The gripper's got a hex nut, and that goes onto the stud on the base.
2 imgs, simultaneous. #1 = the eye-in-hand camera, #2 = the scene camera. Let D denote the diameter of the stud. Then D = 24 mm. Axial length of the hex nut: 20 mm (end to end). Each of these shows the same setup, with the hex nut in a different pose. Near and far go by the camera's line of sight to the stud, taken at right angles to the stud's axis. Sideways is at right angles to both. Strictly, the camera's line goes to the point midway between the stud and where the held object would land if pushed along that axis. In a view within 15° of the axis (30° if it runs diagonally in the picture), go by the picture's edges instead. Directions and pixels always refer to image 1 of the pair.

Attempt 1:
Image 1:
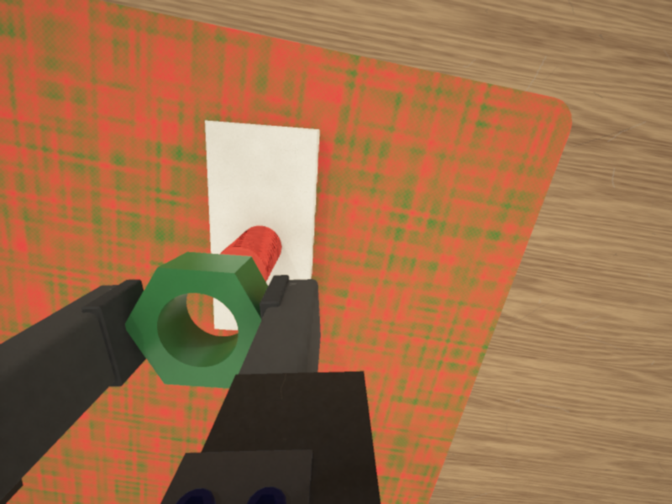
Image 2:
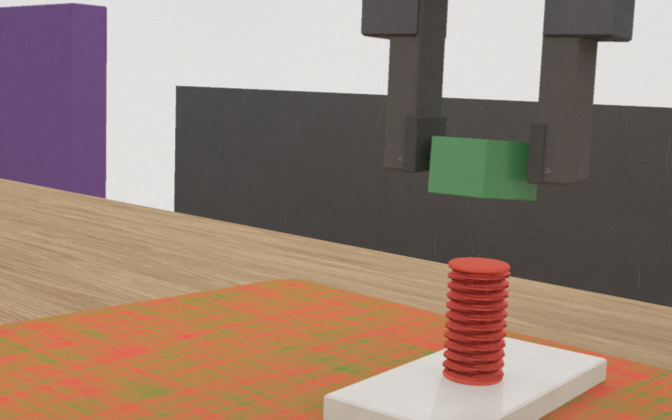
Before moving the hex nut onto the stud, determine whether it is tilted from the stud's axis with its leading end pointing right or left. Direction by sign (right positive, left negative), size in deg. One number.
0

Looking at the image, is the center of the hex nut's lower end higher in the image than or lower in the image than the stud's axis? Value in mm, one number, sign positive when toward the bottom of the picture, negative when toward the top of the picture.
+2.5

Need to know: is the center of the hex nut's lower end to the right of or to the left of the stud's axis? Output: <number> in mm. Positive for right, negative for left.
0.0

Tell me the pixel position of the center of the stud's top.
(239, 273)

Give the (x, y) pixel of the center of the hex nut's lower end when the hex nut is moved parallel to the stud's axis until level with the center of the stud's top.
(240, 278)

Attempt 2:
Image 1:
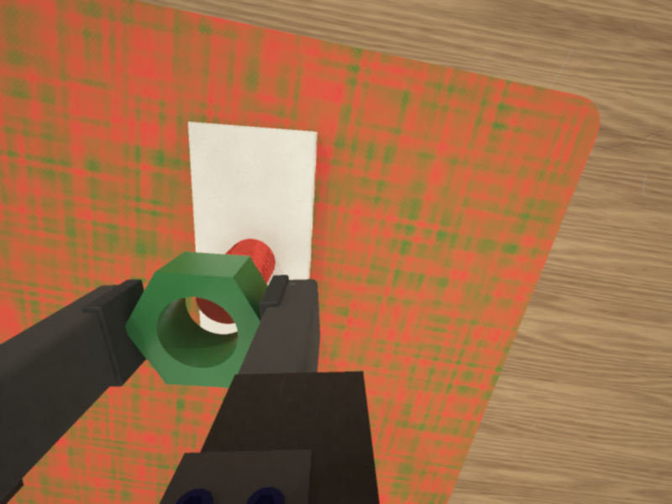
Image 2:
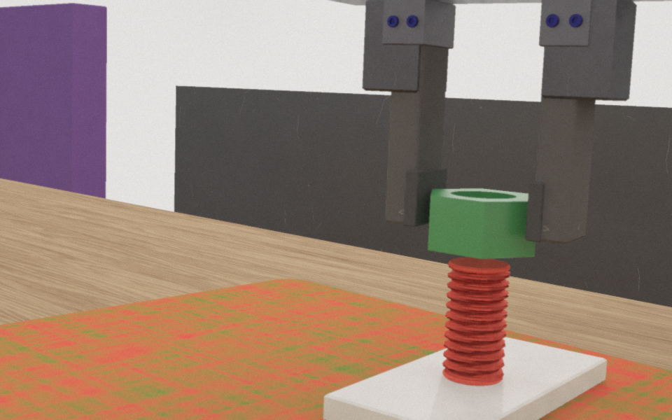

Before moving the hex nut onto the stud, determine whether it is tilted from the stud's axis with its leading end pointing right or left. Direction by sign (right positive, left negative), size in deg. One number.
0

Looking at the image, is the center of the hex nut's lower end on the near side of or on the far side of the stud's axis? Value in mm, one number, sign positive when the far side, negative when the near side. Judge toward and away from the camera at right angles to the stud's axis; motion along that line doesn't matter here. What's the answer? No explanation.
0.0

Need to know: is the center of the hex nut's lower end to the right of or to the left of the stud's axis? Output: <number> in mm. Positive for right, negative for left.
0.0

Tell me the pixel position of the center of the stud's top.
(224, 297)

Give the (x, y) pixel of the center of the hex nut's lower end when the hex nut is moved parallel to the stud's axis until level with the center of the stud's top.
(224, 297)
